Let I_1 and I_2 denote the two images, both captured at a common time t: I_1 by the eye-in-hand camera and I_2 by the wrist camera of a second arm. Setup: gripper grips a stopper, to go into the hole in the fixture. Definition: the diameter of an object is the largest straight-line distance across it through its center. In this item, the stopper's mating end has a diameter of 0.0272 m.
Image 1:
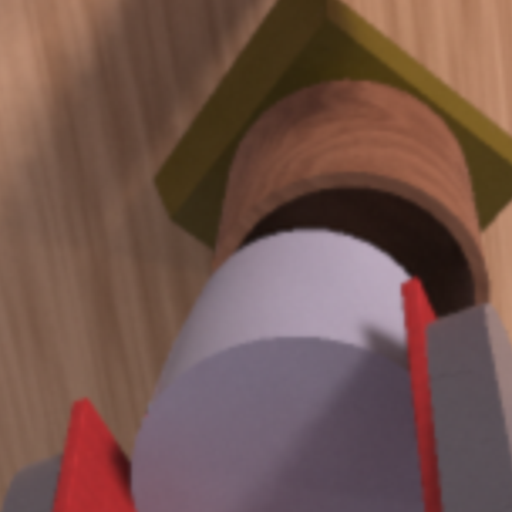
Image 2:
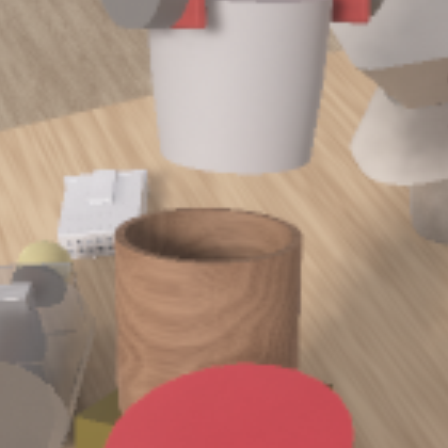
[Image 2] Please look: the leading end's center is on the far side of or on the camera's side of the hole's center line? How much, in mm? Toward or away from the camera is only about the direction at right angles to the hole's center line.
camera's side, 2 mm
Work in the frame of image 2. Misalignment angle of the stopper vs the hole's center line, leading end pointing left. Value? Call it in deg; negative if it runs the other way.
1
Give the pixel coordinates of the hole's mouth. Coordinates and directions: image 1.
(348,306)
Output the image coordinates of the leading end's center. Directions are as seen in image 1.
(310,341)
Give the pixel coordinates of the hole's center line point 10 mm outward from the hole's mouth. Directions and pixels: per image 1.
(348,349)
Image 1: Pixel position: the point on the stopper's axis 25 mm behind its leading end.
(300,478)
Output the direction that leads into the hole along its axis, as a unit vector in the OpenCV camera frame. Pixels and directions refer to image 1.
[0.03, -0.54, 0.84]
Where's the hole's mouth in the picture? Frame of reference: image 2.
(209,234)
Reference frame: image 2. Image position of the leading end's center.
(236,154)
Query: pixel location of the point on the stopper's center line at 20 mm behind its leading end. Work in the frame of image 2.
(239,29)
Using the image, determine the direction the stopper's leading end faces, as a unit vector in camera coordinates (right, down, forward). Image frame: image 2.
[-0.08, 0.93, 0.36]
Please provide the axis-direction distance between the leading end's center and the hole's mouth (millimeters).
14 mm
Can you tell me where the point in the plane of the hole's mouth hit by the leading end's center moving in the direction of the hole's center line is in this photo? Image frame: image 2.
(235,238)
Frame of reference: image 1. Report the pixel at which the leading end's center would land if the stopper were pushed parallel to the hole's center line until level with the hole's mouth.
(313,280)
